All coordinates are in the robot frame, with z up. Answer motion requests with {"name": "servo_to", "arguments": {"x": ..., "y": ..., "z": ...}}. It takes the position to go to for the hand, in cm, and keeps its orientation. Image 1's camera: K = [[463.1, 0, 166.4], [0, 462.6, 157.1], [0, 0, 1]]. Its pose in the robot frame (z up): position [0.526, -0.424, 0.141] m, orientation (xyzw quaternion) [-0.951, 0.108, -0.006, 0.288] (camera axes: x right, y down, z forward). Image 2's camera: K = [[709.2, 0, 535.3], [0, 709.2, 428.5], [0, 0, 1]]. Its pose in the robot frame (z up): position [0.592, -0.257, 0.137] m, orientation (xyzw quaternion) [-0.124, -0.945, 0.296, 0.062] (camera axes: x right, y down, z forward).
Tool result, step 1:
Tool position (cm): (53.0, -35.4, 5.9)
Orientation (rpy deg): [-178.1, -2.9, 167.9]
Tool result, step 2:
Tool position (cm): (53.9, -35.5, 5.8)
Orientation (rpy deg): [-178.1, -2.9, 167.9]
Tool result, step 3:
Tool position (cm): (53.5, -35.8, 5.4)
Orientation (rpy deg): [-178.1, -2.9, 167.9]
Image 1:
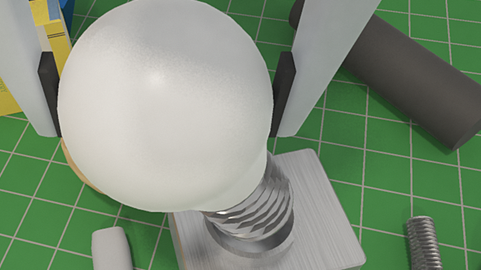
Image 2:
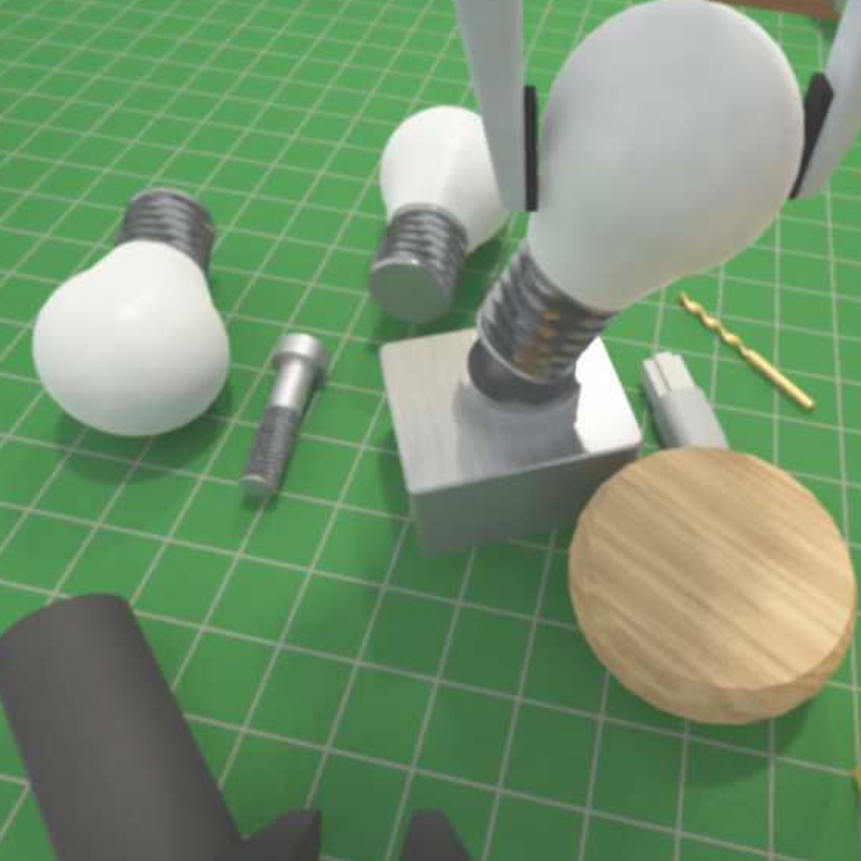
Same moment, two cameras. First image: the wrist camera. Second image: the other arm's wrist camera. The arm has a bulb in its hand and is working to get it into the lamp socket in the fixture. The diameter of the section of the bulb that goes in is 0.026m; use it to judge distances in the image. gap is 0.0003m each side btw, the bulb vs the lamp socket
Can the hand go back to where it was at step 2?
{"name": "servo_to", "arguments": {"x": 53.9, "y": -35.5, "z": 5.8}}

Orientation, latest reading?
[-178.1, -2.9, 167.9]
